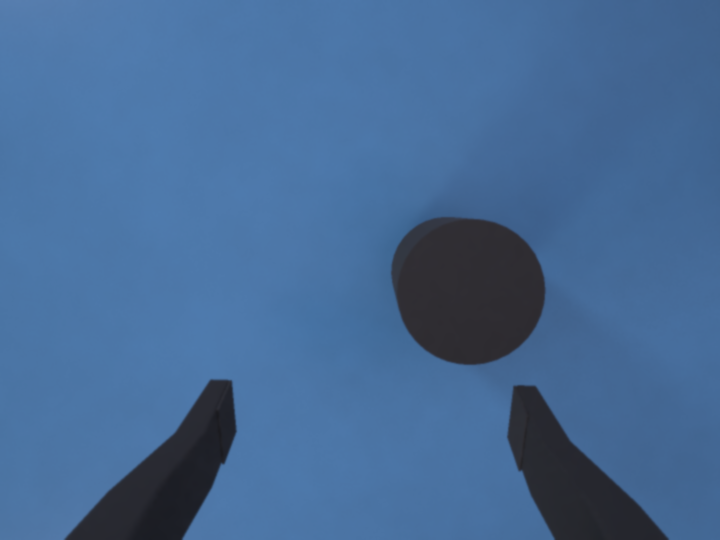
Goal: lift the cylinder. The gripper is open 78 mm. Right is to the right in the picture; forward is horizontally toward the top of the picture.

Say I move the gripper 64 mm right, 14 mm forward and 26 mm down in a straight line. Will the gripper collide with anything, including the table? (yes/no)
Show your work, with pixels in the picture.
Path of the gripper's tip: [371, 408] to [569, 341]
Height above the table: 69 mm to 43 mm
After 55 mm, a finger hits the cylinder at [408, 328].
Answer: yes
